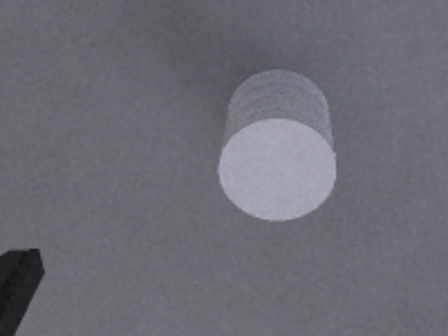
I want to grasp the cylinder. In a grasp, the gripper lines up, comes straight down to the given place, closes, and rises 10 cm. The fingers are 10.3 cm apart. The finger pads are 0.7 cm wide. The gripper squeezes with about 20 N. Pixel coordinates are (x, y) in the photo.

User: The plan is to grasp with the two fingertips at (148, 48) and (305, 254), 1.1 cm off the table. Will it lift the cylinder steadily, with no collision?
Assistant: No.
